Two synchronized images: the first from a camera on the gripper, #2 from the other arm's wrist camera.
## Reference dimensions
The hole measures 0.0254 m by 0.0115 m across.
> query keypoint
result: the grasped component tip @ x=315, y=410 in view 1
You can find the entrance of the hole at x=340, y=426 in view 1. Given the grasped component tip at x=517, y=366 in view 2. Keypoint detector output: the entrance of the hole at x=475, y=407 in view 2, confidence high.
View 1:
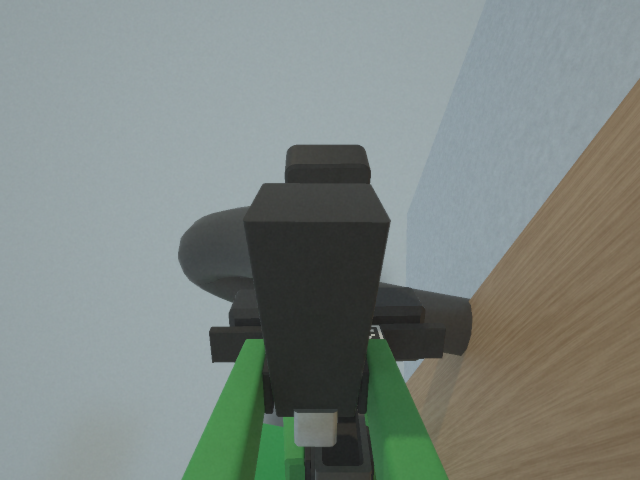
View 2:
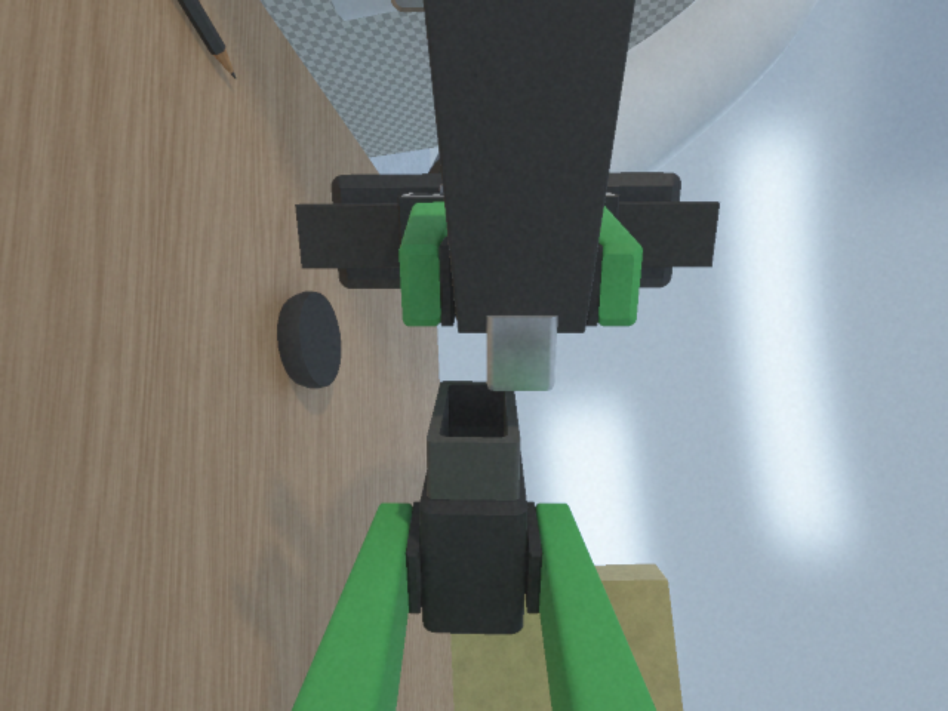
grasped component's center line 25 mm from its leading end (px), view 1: x=316, y=340
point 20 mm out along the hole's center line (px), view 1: x=342, y=375
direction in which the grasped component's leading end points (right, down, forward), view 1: [-0.01, 0.93, 0.38]
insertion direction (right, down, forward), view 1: [0.00, 0.92, 0.40]
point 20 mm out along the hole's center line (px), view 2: x=475, y=301
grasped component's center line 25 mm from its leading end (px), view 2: x=519, y=227
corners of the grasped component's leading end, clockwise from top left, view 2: x=487, y=347, x=540, y=346, x=553, y=390, x=488, y=390
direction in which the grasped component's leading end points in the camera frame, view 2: [0.01, 0.95, 0.31]
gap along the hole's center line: 8 mm
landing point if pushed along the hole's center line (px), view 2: x=516, y=405
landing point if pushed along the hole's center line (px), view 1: x=315, y=429
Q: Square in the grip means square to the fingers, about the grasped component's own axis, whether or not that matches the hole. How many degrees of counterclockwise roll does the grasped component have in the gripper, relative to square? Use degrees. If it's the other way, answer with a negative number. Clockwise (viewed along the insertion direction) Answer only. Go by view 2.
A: 0.0
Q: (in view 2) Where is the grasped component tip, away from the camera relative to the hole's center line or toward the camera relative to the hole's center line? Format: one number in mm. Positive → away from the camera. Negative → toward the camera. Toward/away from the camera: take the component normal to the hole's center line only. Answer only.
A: +1
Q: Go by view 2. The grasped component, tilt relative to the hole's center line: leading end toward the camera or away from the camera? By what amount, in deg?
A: 1.3 degrees away
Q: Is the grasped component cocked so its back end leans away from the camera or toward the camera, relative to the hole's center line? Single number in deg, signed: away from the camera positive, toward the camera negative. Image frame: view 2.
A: -1.3
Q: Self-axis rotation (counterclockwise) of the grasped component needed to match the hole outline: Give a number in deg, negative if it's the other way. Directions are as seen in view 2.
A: -0.3
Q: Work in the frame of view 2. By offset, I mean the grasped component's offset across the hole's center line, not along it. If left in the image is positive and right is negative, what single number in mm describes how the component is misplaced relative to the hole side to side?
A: -8 mm
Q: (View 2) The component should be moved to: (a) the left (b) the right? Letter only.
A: a
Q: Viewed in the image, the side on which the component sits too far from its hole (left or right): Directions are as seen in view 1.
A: Left
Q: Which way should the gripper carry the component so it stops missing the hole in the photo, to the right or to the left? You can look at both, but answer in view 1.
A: It should carry it to the right.
